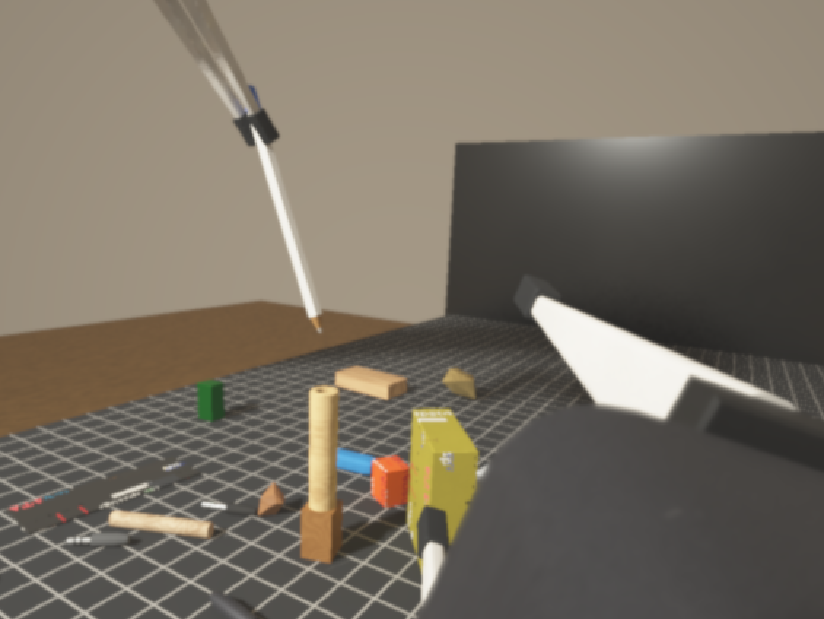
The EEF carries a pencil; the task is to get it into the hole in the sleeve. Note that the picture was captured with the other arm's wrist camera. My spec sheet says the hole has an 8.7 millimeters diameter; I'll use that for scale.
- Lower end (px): (320, 332)
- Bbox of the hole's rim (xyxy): [316, 388, 332, 392]
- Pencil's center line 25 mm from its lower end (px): (307, 288)
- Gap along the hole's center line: 33.4 mm
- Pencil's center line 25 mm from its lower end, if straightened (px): (321, 287)
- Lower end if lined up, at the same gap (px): (325, 332)
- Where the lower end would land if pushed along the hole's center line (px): (319, 391)
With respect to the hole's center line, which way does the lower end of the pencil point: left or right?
Right
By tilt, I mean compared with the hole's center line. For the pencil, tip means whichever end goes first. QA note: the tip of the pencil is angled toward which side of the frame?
Right
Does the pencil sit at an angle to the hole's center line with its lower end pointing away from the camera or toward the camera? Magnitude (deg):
7° toward
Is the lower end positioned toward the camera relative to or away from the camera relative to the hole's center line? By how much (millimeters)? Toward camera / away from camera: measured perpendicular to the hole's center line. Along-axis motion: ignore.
Hard to tell from this view: probably between 8.0 mm toward and 4.0 mm away. I'd look again from closer, or from another side.
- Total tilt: 19°
